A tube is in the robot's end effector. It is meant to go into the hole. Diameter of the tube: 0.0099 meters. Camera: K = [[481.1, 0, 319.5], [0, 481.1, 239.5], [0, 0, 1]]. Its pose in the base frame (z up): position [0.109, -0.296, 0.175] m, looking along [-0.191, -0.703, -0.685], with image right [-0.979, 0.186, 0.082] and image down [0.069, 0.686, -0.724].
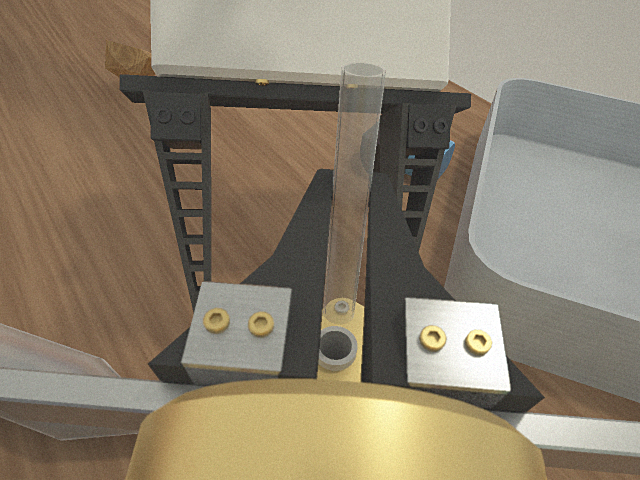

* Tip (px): (338, 312)
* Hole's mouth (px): (335, 345)
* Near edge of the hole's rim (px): (333, 359)
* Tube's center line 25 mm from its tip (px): (345, 251)
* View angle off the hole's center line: 30 deg
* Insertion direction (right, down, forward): [-0.03, 0.67, 0.74]

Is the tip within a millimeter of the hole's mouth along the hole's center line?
No
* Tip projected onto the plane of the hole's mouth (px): (336, 334)
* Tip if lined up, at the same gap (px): (337, 323)

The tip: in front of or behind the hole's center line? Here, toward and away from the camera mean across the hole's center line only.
Behind

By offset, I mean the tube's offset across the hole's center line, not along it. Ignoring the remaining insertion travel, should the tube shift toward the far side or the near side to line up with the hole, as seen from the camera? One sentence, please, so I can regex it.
It should shift toward the near side.

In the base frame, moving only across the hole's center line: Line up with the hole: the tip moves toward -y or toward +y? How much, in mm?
4 mm +y

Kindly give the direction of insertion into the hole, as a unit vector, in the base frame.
[-0.06, -0.06, -1.00]

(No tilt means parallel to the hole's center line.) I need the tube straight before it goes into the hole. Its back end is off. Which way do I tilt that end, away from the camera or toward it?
Toward the camera.

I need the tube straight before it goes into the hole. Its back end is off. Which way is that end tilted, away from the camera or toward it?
Away from the camera.
